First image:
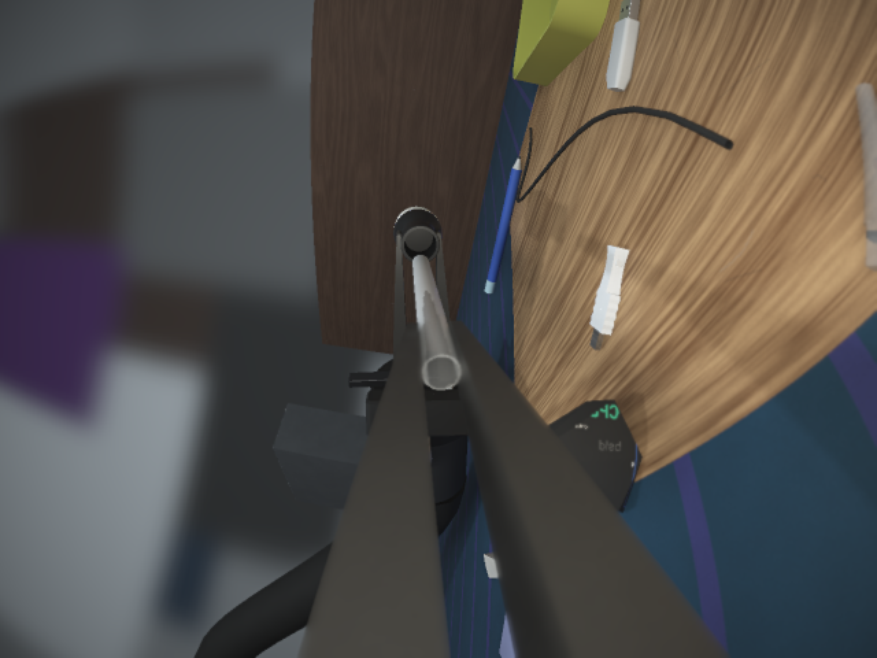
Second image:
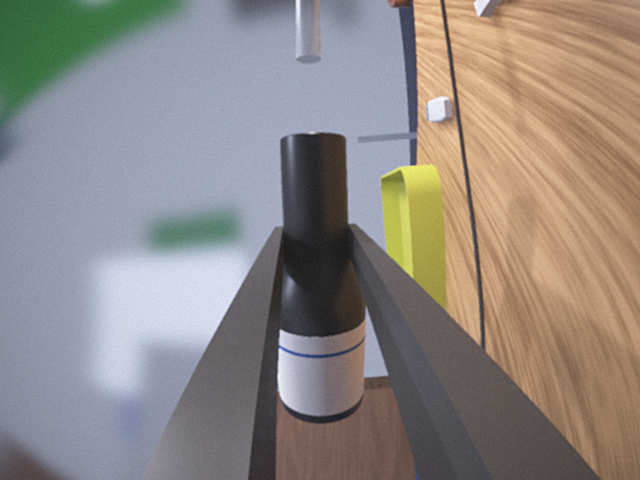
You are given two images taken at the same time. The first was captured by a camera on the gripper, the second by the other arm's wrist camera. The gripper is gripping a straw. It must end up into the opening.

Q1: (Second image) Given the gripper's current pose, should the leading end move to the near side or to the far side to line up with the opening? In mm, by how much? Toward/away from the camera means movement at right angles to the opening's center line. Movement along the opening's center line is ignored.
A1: 5 mm to the far side
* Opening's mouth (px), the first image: (420, 244)
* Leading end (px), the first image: (420, 262)
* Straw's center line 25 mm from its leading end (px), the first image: (422, 274)
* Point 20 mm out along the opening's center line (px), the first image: (421, 251)
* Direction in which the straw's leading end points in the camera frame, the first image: [-0.08, -0.34, 0.94]
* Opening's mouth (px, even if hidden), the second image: (312, 138)
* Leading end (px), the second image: (308, 59)
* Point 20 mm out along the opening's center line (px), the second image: (311, 75)
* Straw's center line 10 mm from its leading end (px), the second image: (308, 31)
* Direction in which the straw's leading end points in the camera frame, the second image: [0.03, 0.98, 0.17]
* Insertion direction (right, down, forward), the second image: [0.03, 0.98, 0.17]
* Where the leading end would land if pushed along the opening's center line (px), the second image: (311, 135)
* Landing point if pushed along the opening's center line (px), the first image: (419, 254)
